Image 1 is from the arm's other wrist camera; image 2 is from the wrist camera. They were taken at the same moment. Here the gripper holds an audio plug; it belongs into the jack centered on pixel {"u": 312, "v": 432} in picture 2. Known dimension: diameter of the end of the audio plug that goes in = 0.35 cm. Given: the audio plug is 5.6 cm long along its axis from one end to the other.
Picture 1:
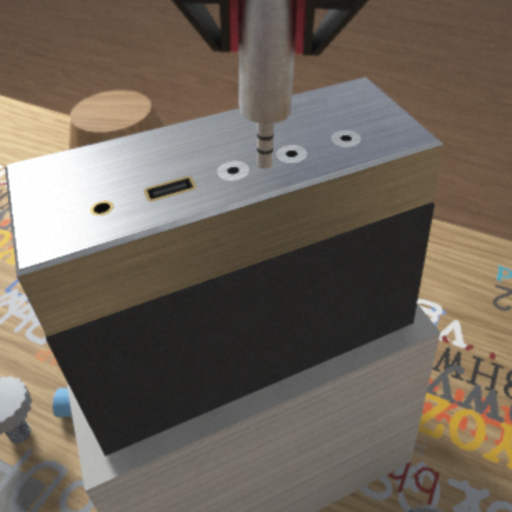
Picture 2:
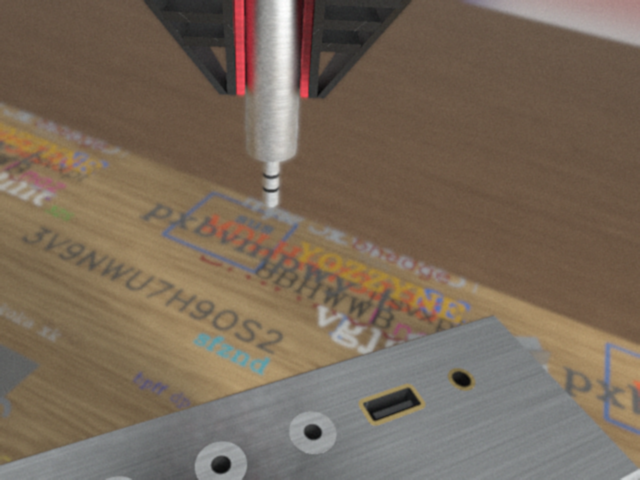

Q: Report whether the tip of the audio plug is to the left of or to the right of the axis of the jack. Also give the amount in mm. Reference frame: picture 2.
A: left, 16.2 mm
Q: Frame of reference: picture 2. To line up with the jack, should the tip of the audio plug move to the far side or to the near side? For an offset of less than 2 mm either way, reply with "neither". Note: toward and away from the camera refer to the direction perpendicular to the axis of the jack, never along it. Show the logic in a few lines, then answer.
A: Picture 2: bottom at [270, 204], jack at [312, 432]
Picture 1: bottom at [264, 166], jack at [233, 170]
Let g be the gap along the axis, d the offset away from picture 2's camera, and s the offset to the right in picture 2
s ≈ -16.2 mm
In picture 2 it looks 44.1 mm out along the axis: 0.56 g + 0.82 d + 0.1 s = 44.1
In picture 1 it looks 0.3 mm out along the axis: 0.8 g - 0.59 d + 0.15 s = 0.3
Solving: g = 29.6 mm, d = 35.5 mm
Final answer: near side
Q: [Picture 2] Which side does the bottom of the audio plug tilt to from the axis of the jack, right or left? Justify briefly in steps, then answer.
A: Bottom at [270, 204]
30 mm back along its center line: [272, 74]
If it were straight, that would be at [284, 74]
The difference has a component of 10.9 px left
At about 5.3 px/mm, that's 10.9 / 5.3 = 2.1 mm
Its top leans asin(2.1 / 30) = 4° that way, so its bottom points right
Final answer: right
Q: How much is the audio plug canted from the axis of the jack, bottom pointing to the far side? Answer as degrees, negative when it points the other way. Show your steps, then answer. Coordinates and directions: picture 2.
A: If it were straight, the audio plug would be seen about 56° from end-on
It's seen about 54° from end-on
Its top leans 56 - 54 = 2° to the near side, so its bottom points to the far side
Final answer: 2
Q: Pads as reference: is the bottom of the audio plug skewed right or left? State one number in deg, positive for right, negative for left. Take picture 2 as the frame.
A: 0
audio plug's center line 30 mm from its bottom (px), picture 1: [267, 35]
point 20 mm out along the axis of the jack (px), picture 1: [226, 113]
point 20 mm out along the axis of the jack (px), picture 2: [327, 368]
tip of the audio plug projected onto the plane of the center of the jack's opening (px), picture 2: [260, 300]
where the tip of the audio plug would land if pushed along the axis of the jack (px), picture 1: [271, 259]
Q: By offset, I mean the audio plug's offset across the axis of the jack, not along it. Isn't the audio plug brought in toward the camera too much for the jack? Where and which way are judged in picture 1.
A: Yes
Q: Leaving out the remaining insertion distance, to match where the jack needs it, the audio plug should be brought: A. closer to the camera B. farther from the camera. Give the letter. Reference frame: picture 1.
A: B
